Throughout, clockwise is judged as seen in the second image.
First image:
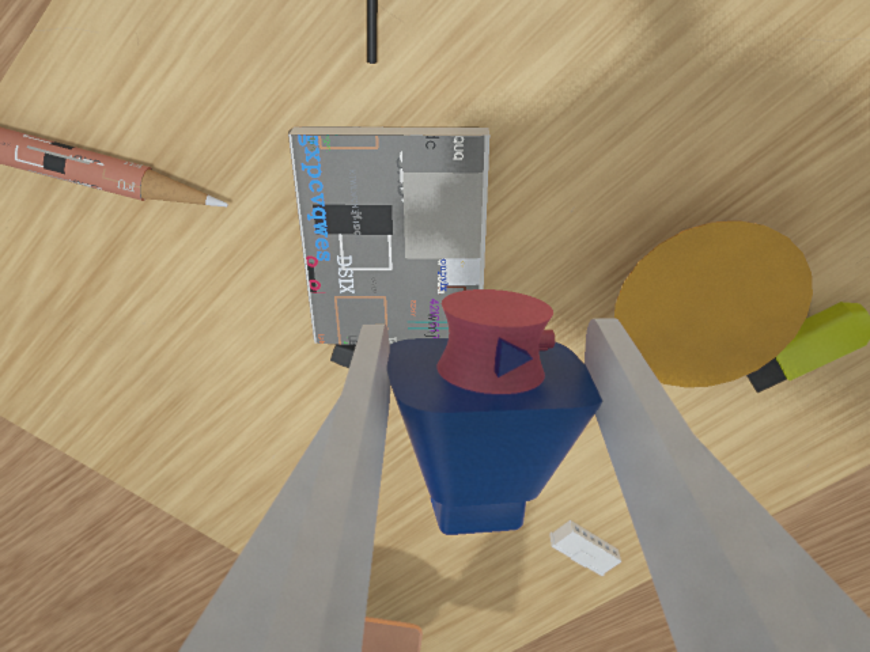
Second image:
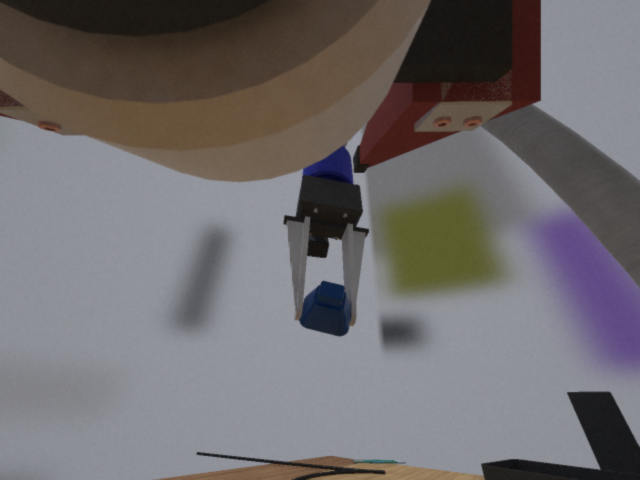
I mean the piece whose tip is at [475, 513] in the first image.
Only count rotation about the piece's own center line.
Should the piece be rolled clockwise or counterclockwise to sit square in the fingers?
Counterclockwise
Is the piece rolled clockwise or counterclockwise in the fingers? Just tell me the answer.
Clockwise
